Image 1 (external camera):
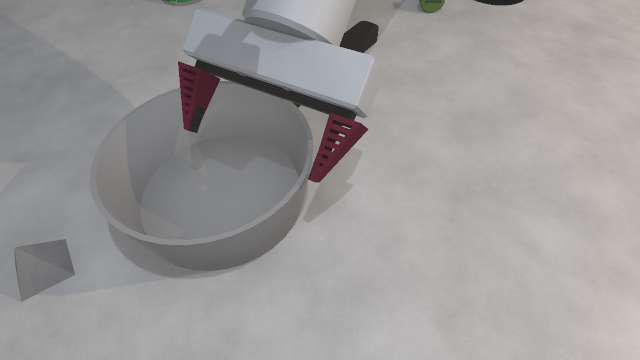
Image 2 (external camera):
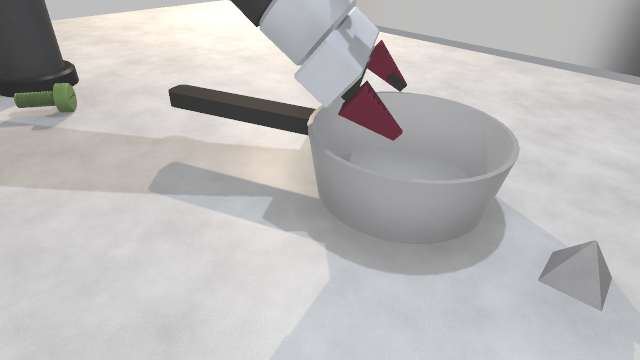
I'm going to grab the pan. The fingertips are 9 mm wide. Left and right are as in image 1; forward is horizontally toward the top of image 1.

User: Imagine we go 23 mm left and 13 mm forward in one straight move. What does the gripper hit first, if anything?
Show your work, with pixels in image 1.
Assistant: Path of the gripper's tip: [248, 154] to [218, 140]
Height above the table: 56 mm to 56 mm
After 6 mm, a finger hits the pan at [303, 175].
Answer: The pan
